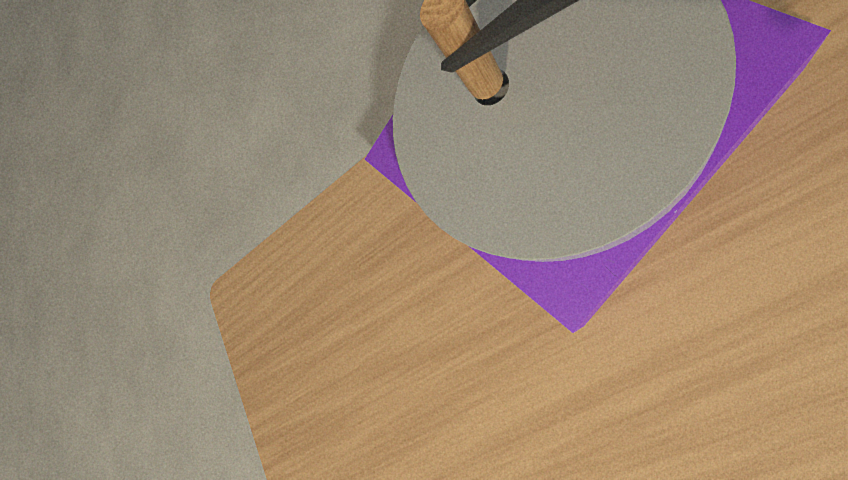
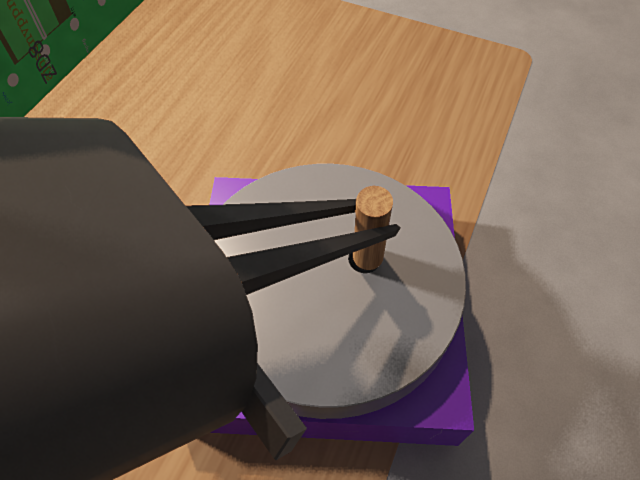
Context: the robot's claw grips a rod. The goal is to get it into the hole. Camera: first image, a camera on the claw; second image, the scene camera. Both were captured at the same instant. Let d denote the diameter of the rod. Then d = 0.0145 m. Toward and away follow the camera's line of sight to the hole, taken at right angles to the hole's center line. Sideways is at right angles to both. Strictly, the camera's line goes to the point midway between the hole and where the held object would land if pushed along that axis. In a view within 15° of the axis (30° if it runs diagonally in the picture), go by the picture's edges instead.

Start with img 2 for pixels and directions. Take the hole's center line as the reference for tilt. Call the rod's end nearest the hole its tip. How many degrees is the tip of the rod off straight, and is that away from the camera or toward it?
5°, away from the camera

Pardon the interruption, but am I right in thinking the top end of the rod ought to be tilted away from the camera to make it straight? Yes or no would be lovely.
Yes

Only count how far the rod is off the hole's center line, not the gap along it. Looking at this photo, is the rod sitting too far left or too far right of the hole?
It's sitting too far right.

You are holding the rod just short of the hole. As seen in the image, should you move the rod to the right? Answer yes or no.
No

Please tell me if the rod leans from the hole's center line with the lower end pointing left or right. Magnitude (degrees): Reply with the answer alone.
right, 1°
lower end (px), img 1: (485,82)
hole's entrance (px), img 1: (490,86)
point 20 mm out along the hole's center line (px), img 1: (472,65)
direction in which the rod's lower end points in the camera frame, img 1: [0.40, 0.13, 0.91]
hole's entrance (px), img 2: (364,259)
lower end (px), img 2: (368,256)
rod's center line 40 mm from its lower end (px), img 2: (373,212)
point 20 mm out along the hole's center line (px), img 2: (367,236)
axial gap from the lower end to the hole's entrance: 3.0 mm
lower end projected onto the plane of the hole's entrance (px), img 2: (367,259)
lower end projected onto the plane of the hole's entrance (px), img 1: (487,85)
